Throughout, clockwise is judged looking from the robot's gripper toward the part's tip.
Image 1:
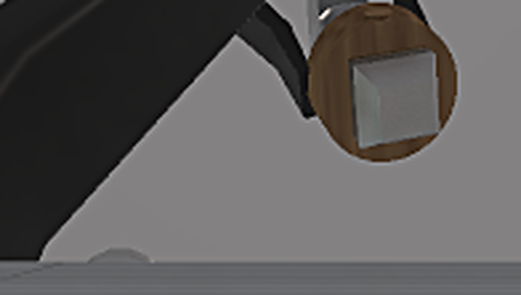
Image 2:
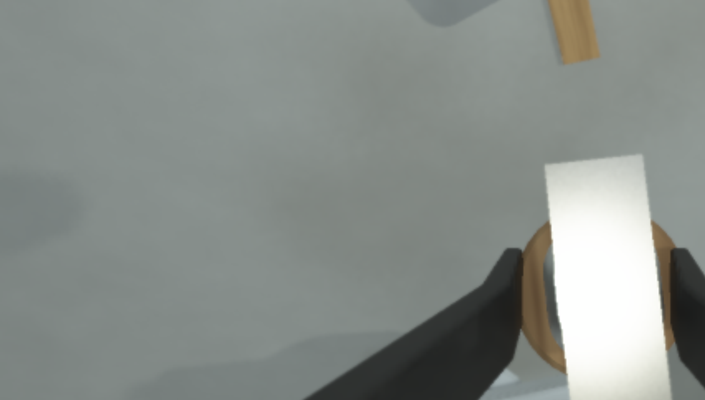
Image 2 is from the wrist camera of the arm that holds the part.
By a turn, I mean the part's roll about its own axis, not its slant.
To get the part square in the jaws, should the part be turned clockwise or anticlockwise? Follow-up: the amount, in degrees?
clockwise, 6°
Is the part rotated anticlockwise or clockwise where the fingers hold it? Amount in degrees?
anticlockwise, 6°
